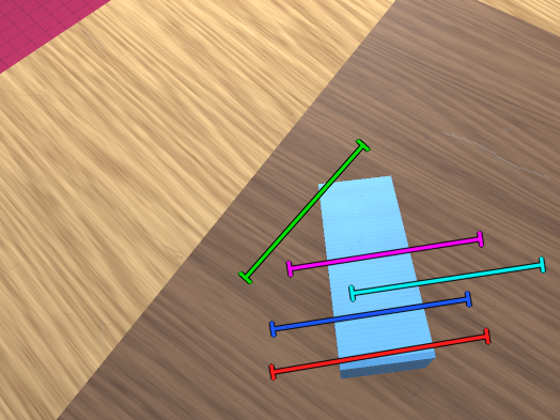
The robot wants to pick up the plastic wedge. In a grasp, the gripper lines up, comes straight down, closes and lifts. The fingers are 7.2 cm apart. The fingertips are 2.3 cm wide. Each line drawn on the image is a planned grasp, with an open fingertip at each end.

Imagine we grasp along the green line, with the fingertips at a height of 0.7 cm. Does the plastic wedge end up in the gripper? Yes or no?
No
